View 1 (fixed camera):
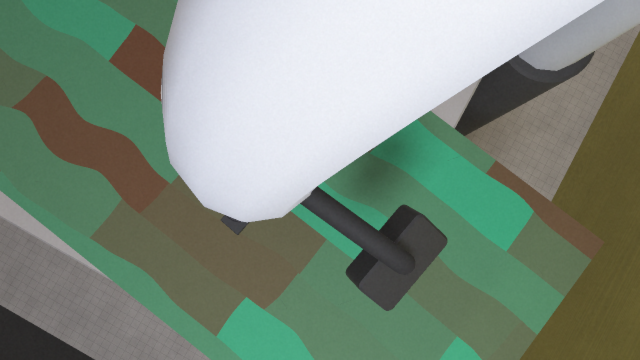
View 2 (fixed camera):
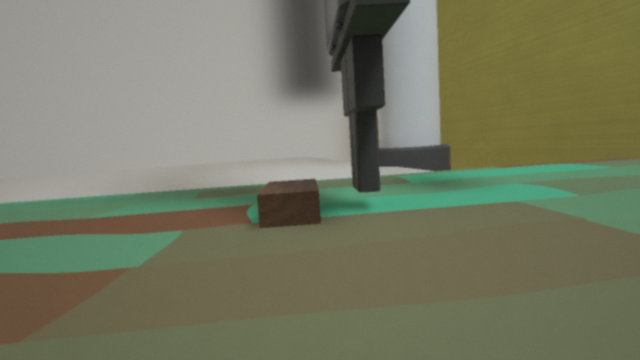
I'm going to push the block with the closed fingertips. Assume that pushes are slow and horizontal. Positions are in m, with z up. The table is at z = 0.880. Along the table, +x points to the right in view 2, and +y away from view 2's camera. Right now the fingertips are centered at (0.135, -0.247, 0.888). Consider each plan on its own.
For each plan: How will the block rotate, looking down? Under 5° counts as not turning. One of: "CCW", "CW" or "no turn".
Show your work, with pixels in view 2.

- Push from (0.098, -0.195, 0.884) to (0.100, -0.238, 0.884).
Center of mass: (291, 199)
Path: (295, 187) to (293, 198)
The line of the push goes through the center of mass.
That leaves almost no lever to turn it.
Answer: no turn

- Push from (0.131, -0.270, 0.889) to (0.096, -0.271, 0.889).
Center of mass: (291, 199)
Path: (363, 195) to (277, 201)
Looking along the push, its line passes 0.015 m left of the center of mass.
Pushing on the left turns it clockwise.
Answer: CW

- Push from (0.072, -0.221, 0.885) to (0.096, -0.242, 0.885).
Center of mass: (291, 199)
Path: (245, 195) to (285, 198)
Looking along the push, its line passes 0.007 m left of the center of mass.
Pushing on the left turns it clockwise.
Answer: CW

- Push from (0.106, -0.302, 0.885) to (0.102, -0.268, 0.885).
Center of mass: (291, 199)
Path: (298, 225) to (293, 207)
The line of the push goes through the center of mass.
That leaves almost no lever to turn it.
Answer: no turn

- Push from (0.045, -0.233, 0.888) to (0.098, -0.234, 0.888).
Center of mass: (291, 199)
Path: (187, 196) to (290, 189)
Looking along the push, its line passes 0.022 m left of the center of mass.
Pushing on the left turns it clockwise.
Answer: CW
